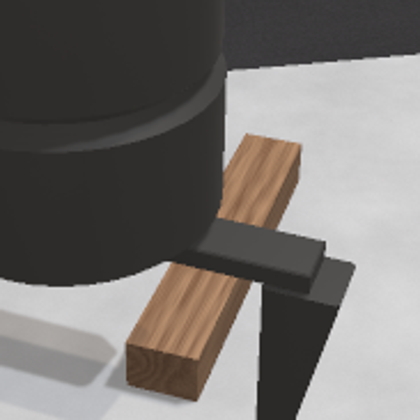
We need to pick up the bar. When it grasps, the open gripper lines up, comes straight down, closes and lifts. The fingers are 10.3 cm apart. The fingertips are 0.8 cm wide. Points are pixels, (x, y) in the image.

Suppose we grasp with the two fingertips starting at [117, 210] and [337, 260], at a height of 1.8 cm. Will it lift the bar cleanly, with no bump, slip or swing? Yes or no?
Yes
